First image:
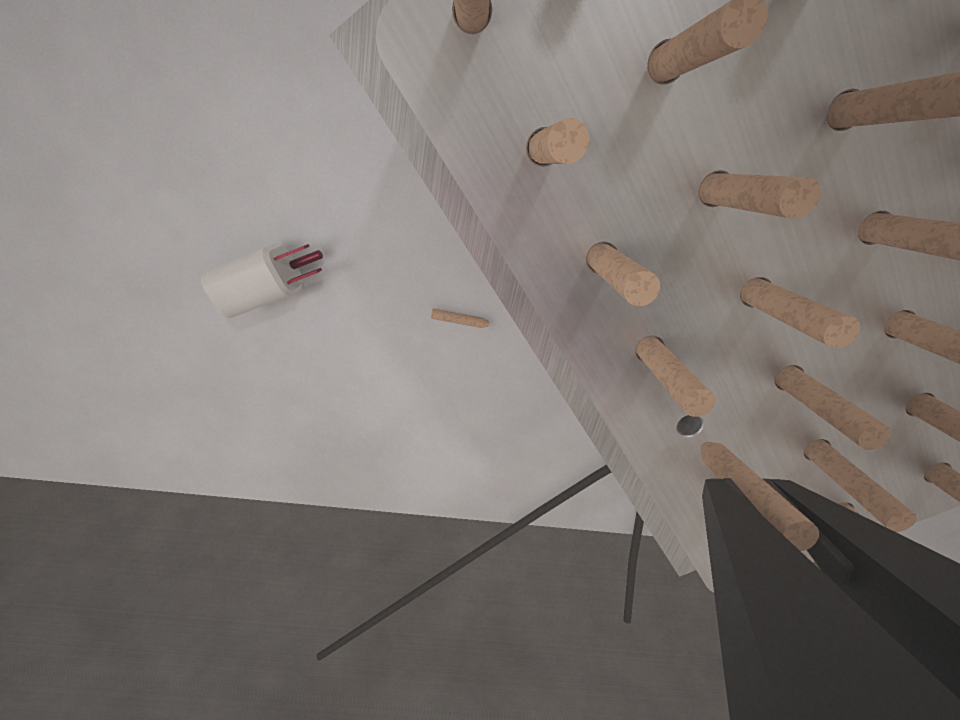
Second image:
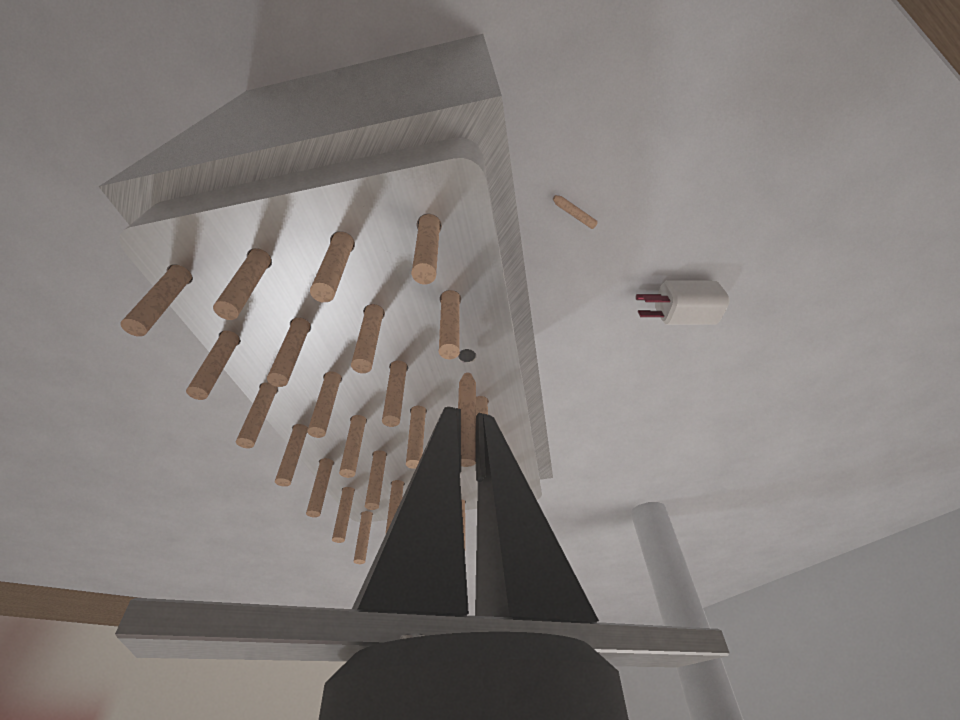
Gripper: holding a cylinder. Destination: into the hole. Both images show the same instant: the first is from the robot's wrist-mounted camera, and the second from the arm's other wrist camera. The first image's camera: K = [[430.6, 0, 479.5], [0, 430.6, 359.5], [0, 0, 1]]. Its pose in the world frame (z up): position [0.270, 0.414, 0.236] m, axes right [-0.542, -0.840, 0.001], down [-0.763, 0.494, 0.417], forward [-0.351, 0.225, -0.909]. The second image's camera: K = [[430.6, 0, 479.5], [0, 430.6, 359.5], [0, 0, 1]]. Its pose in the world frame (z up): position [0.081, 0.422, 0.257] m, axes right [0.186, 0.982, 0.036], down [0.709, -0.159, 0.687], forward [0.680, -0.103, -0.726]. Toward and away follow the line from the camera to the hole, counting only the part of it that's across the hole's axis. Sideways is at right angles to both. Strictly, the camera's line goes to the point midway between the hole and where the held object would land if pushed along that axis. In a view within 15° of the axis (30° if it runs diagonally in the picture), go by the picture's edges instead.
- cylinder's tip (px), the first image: (706, 447)
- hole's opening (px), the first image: (690, 425)
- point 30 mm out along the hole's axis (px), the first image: (756, 509)
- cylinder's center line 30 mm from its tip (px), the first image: (789, 525)
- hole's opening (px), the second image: (466, 356)
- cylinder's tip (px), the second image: (467, 375)
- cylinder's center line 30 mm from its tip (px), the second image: (465, 454)
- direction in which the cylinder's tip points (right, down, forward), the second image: [0.00, -0.80, 0.61]
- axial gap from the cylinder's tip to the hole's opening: 9.5 mm
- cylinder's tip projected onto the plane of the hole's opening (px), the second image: (467, 356)
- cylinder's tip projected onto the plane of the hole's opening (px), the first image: (689, 425)

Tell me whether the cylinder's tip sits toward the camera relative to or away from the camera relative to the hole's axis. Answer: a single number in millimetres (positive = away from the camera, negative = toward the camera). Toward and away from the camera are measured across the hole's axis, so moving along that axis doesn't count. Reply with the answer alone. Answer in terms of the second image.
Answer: 0.2

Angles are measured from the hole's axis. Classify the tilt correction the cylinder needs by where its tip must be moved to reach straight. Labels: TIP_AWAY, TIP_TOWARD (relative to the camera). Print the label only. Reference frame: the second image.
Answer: TIP_AWAY

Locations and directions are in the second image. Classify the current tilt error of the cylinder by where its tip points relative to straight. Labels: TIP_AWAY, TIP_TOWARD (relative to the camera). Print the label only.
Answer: TIP_TOWARD

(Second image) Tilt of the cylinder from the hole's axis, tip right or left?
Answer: right
